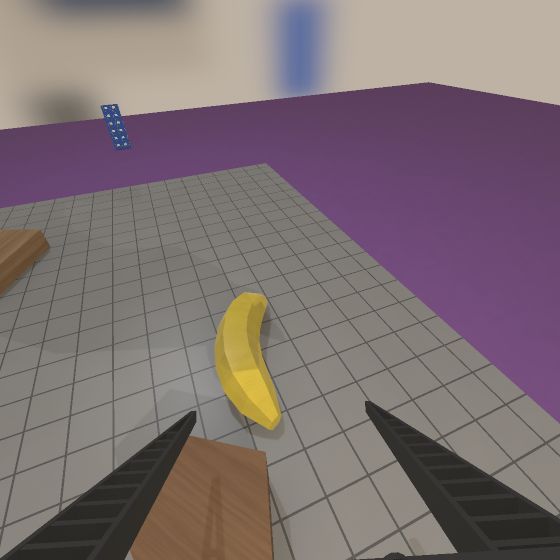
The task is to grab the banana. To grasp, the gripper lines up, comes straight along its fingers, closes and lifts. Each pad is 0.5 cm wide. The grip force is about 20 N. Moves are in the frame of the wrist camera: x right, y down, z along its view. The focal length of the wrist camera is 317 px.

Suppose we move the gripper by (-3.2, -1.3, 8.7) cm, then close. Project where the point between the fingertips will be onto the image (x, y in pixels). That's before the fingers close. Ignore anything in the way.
(237, 345)

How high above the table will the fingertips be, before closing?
1.4 cm

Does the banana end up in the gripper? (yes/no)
yes
